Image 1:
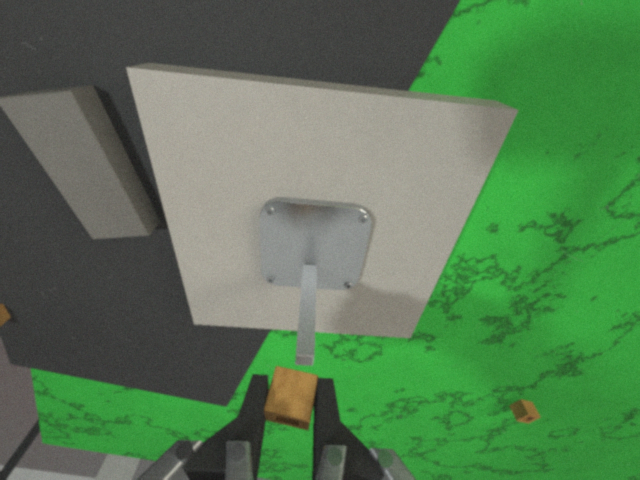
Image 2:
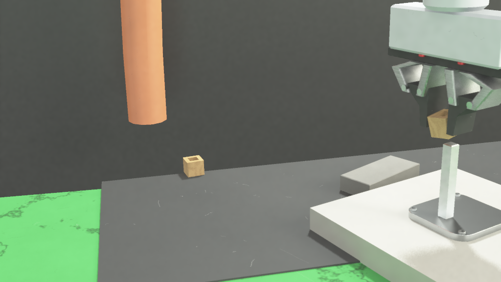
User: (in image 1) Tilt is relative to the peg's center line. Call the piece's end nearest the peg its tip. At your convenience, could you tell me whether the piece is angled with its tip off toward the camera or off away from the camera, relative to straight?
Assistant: Toward

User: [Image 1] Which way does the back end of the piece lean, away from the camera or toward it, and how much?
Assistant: Away from the camera, 10 degrees.

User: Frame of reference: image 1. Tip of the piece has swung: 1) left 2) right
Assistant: 2

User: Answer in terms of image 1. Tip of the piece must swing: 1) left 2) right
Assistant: 1

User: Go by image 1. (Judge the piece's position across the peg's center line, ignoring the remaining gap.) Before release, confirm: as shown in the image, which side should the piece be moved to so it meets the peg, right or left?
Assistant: Right

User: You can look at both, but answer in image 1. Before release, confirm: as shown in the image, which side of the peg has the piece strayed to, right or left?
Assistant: Left
